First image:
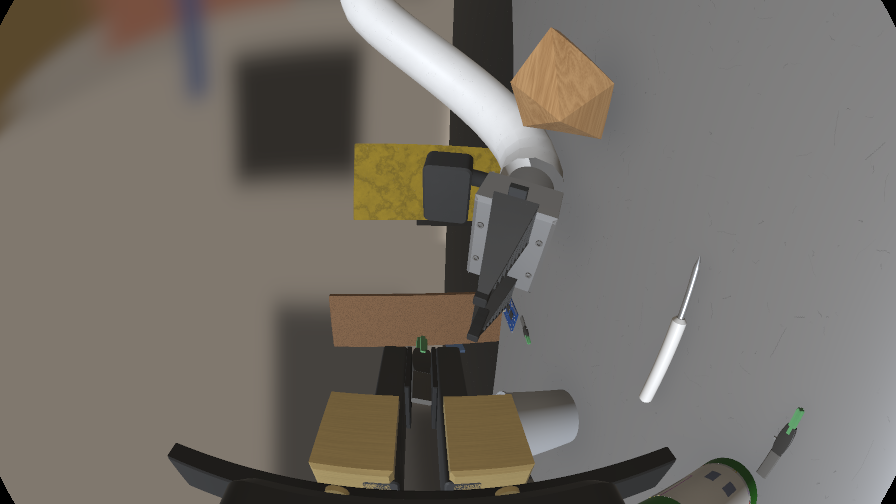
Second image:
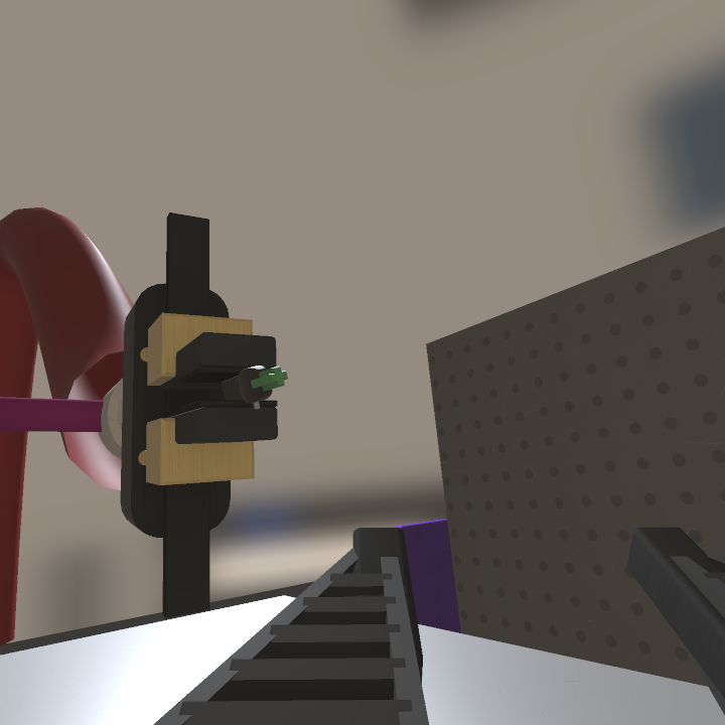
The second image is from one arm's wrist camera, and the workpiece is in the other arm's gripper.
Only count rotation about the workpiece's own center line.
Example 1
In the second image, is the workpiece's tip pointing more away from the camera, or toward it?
Toward

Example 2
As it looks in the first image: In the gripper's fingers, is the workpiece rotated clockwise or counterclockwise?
Clockwise

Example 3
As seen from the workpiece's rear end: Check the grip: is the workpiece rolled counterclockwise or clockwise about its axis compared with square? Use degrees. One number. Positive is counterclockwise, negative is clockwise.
-14

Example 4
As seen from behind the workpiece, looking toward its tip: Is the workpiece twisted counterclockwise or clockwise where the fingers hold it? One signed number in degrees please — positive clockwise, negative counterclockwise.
14

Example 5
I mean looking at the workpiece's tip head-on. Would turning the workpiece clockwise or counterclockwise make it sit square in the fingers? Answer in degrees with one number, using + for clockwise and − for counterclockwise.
14
